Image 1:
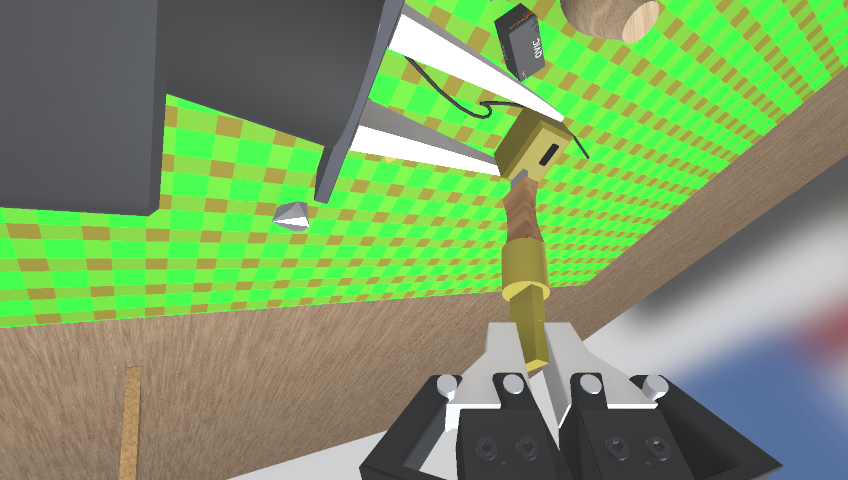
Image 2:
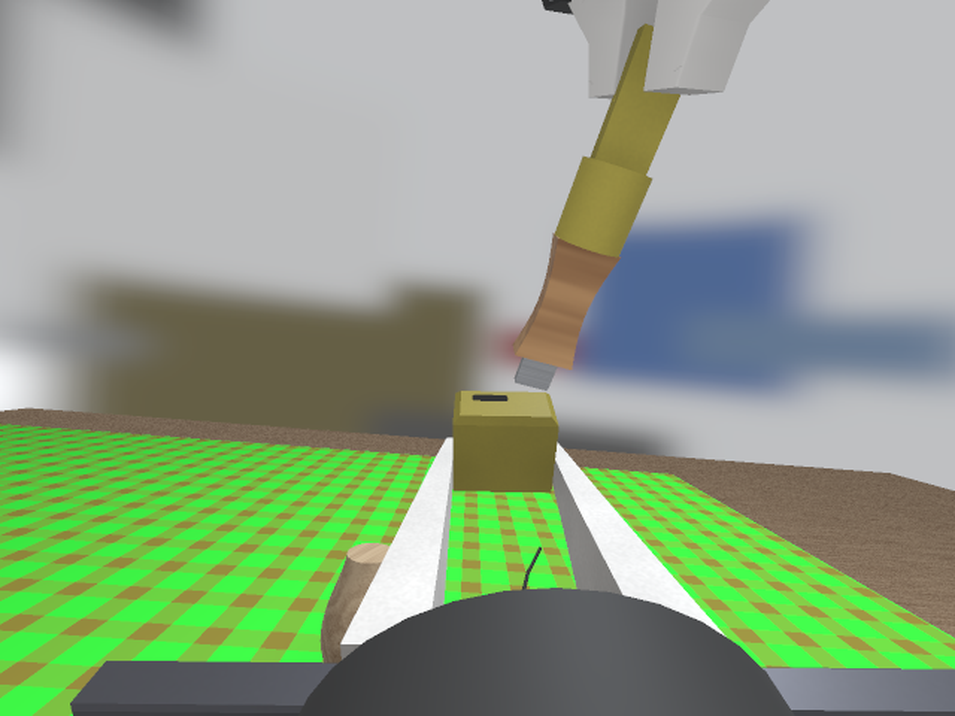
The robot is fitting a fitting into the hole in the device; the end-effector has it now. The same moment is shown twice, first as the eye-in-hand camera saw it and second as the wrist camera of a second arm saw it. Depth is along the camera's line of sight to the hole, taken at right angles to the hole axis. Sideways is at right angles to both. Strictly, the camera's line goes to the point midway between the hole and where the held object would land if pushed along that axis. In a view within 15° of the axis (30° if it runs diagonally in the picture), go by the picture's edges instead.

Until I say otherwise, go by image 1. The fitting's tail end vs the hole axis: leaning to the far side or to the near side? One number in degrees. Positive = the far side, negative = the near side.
8.6

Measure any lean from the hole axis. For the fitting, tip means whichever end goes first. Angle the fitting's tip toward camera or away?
away

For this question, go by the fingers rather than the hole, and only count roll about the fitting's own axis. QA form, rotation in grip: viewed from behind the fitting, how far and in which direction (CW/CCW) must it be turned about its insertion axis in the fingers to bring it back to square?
24.1° CCW

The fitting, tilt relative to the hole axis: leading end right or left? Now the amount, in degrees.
13.0° right

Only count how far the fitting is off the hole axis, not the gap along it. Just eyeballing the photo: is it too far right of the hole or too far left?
It's too far left.

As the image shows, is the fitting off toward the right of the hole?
No

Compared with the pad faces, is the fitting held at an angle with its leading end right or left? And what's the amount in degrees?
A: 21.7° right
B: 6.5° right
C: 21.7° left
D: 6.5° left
B

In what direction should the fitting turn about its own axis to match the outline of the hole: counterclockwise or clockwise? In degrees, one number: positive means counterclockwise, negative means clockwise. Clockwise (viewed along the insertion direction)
-0.7
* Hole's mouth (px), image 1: [548, 154]
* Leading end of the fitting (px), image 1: [518, 176]
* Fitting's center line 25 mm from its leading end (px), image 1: [521, 226]
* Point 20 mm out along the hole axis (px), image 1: [563, 179]
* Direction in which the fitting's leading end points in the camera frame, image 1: [0.11, -0.79, 0.60]
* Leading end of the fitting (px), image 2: [530, 385]
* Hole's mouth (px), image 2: [490, 397]
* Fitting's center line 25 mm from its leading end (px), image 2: [567, 291]
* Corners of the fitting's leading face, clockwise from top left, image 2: [514, 379], [545, 387], [546, 391], [515, 382]
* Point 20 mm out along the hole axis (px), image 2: [492, 331]
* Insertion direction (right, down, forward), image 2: [-0.02, 0.90, 0.44]
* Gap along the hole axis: 10 mm
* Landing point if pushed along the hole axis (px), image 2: [527, 419]
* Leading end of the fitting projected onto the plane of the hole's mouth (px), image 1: [513, 164]

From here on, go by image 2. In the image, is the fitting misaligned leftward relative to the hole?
No

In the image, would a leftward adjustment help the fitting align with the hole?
Yes
